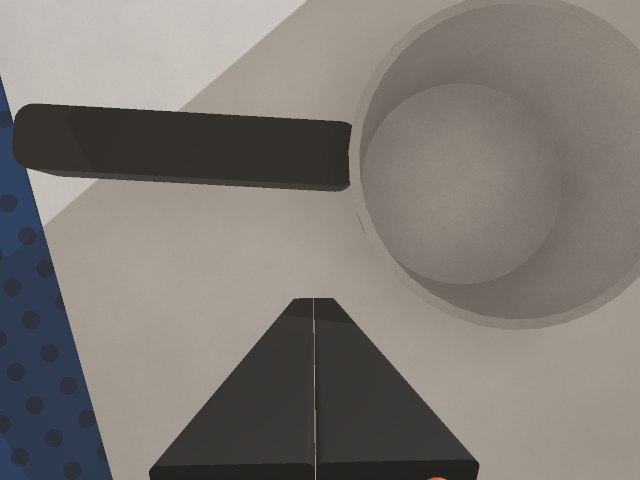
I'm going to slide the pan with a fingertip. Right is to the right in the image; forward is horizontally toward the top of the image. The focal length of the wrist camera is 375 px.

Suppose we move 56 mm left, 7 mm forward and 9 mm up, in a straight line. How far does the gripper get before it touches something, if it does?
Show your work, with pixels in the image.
Path of the gripper's tip: (313, 302) to (133, 284)
Height above the table: 45 mm to 54 mm
Nothing is in the way.
Answer: All the way

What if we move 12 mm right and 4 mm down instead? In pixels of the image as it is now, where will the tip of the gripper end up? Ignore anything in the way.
(347, 302)

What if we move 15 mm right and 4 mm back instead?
(357, 314)

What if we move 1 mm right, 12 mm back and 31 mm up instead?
(319, 369)

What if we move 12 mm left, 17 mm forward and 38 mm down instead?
(286, 249)
